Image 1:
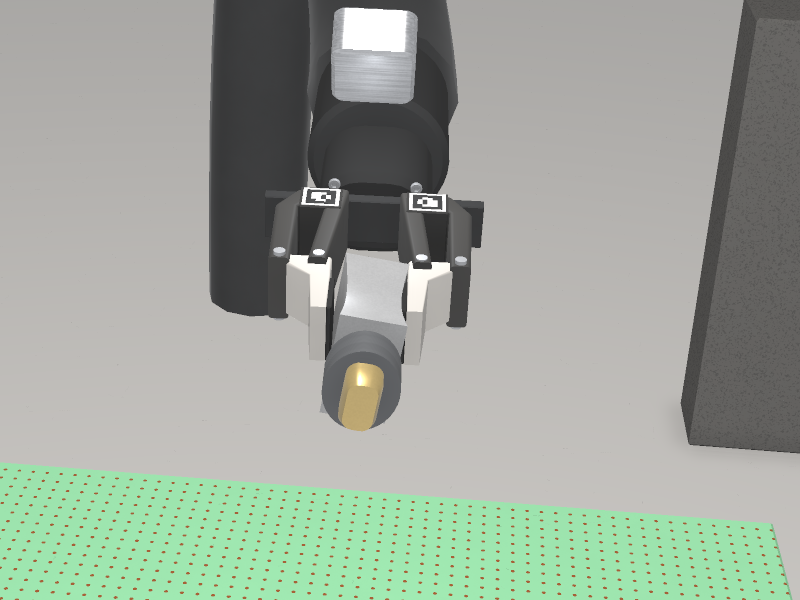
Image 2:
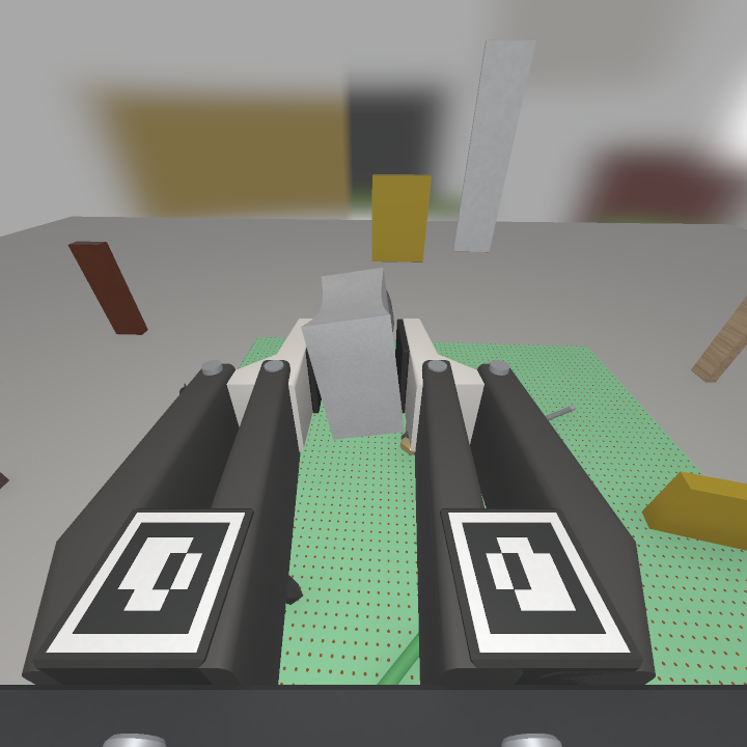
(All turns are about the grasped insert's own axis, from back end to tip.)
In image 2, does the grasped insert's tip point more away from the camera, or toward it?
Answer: Away
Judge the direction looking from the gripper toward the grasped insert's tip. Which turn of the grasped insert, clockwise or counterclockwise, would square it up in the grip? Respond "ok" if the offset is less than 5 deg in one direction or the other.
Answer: Clockwise
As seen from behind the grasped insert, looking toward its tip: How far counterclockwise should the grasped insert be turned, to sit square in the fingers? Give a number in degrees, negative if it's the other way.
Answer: -8
